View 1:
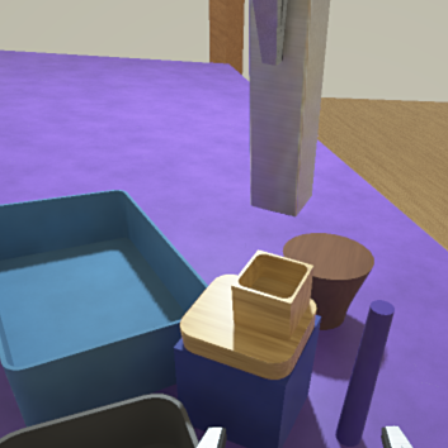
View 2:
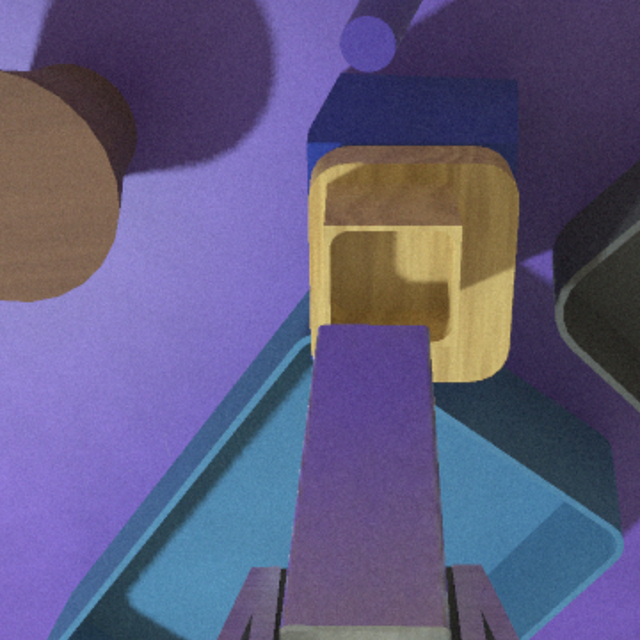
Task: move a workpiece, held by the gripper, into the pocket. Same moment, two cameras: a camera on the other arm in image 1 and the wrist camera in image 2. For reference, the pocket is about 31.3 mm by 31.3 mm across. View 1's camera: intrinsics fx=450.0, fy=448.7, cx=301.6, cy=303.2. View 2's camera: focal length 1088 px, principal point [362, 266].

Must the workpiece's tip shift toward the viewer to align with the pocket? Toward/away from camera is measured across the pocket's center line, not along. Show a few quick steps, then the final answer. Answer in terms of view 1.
View 1: tip at [281, 200], pocket at [273, 275]
View 2: tip at [373, 372], pocket at [392, 287]
Let g be the gap along the axis, d the offset away from view 1's camera, and s the offset to the right in view 1
s ≈ 3.1 mm
In view 1 it looks 36.0 mm out along the axis: 0.77 g + 0.64 d - 0.01 s = 36.0
In view 2 it looks -5.1 mm across the axis (right is positive): -0.95 d - 0.31 s = -5.1
Solving: g = 43.2 mm, d = 4.4 mm
So: yes

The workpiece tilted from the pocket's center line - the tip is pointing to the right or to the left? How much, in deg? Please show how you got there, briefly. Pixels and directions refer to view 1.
Tip at [281, 200]
50 mm back along its center line: [286, 91]
If it were straight, that would be at [285, 92]
The difference has a component of 1.2 px to the right
At about 2.45 px/mm, that's 1.2 / 2.45 = 0.5 mm
Its rear end leans asin(0.5 / 50) = 1° that way, so its tip points to the left
So: 1° left

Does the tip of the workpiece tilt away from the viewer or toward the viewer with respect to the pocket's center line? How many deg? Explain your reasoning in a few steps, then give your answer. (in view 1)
Tip at [281, 200]
50 mm back along its center line: [286, 91]
If it were straight, that would be at [285, 92]
The difference has a component of 1.0 px away from the viewer
At about 0.84 px/mm, that's 1.0 / 0.84 = 1.2 mm
Its rear end leans asin(1.2 / 50) = 1° that way, so its tip points toward the viewer
So: 1° toward

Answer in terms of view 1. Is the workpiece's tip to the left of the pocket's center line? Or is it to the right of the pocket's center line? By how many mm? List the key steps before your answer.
Tip at [281, 200], pocket at [273, 275]
Gap along the axis ≈ 43.2 mm
Pushed straight in, it lands at [279, 270]
Its miss has a component of 5.7 px to the right
Scale that way ≈ 1.83 px/mm
Offset = 5.7 / 1.83 = 3.1 mm
So: 3.1 mm right
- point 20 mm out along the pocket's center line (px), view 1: [274, 245]
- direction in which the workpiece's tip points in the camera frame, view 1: [-0.07, 0.74, 0.67]
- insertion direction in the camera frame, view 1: [-0.06, 0.73, 0.68]
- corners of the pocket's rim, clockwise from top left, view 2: [329, 230], [456, 230], [451, 342], [330, 342]
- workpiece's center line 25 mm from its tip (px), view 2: [372, 438]
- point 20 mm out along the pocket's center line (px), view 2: [394, 325]
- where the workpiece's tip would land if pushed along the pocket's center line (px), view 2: [371, 283]
